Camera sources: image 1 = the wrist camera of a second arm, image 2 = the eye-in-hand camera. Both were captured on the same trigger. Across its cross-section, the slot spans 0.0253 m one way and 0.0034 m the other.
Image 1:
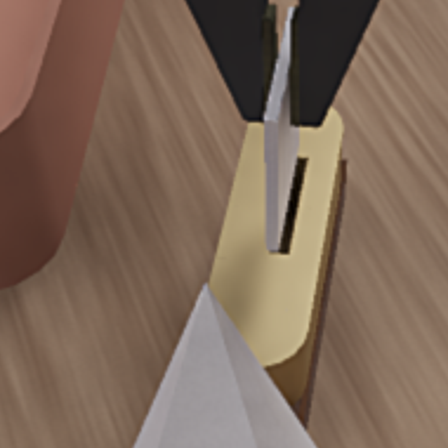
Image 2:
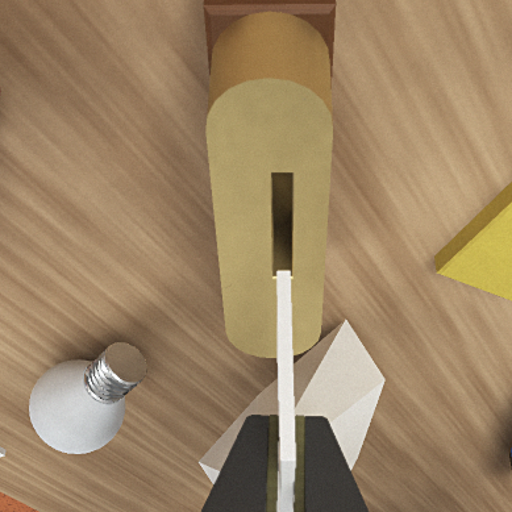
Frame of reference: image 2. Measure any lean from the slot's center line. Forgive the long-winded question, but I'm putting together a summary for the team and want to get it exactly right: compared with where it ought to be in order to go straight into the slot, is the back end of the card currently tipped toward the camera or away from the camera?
Away

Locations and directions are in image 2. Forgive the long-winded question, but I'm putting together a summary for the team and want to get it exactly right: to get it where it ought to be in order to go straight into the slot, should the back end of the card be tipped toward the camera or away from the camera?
Toward

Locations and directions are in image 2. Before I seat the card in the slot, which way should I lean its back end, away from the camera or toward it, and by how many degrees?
Toward the camera, by 5 degrees.

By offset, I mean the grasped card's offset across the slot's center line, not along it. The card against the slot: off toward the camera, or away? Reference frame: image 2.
away

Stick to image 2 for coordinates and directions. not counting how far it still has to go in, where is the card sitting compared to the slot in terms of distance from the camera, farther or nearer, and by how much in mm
farther, 8.8 mm

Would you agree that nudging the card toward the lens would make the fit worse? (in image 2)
No
